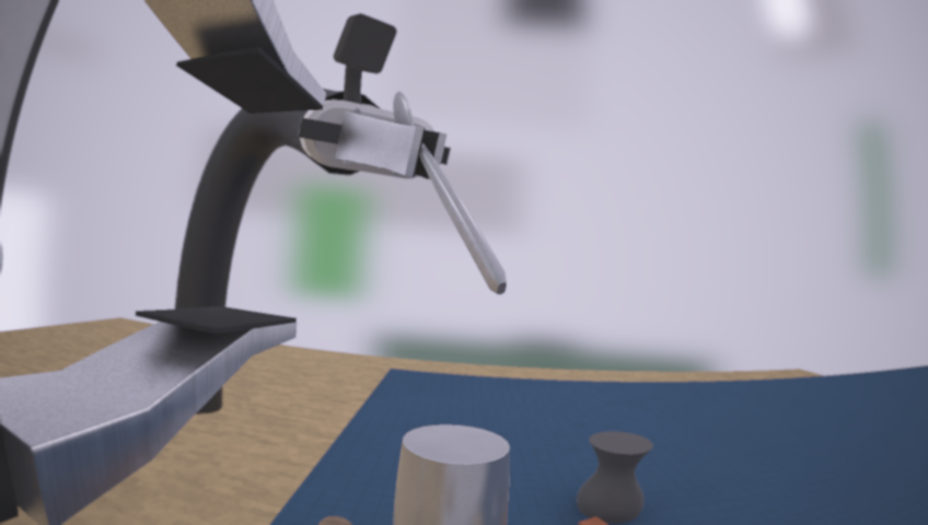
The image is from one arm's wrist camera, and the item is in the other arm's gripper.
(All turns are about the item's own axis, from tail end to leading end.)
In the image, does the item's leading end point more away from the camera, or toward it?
Toward
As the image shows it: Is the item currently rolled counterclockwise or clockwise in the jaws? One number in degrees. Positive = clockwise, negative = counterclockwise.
-20
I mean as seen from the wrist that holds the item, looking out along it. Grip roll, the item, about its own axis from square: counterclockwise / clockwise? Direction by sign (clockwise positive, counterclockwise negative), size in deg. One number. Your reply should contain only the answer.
20
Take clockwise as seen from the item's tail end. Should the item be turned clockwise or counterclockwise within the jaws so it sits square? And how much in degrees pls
Counterclockwise, 20°
